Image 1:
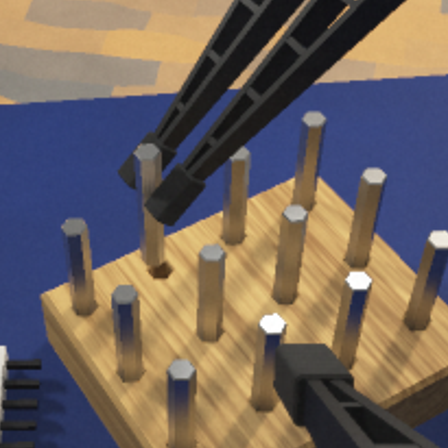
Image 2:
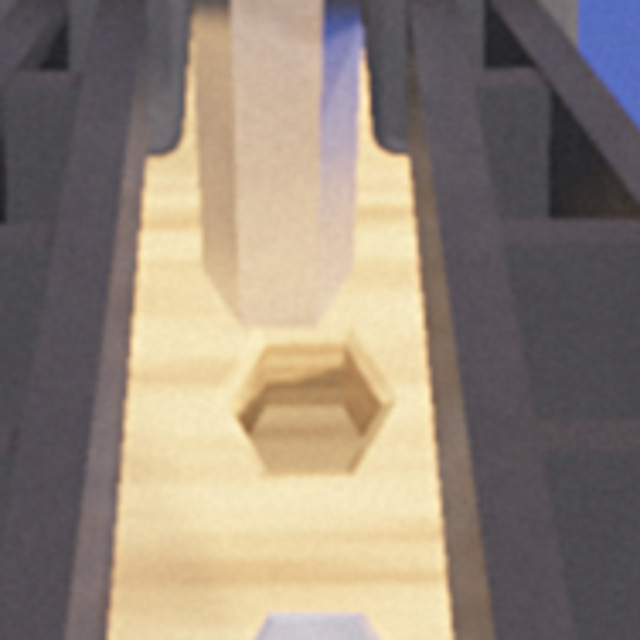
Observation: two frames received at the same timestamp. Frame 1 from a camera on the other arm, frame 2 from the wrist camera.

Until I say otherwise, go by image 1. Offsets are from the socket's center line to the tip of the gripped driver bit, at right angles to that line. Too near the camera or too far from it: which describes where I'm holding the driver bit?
Too near the camera.

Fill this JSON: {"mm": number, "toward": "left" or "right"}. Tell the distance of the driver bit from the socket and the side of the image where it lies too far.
{"mm": 2, "toward": "left"}

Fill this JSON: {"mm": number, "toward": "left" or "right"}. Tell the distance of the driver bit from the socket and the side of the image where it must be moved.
{"mm": 2, "toward": "right"}
